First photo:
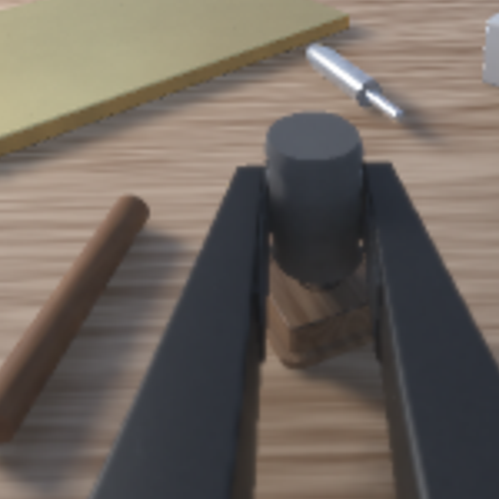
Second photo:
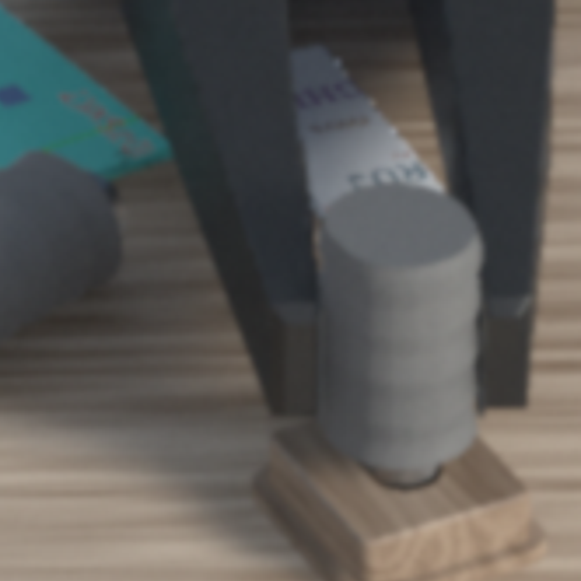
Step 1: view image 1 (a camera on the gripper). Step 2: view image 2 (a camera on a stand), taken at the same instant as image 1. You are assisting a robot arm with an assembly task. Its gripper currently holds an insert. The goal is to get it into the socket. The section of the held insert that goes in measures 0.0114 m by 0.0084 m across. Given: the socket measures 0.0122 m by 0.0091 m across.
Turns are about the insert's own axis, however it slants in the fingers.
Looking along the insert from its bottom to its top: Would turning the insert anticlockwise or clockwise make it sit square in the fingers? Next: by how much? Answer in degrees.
24° anticlockwise
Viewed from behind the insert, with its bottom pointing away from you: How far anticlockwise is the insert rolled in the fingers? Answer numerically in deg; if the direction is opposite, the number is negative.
24
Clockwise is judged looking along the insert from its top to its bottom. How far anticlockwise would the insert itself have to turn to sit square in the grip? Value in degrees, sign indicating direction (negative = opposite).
-24
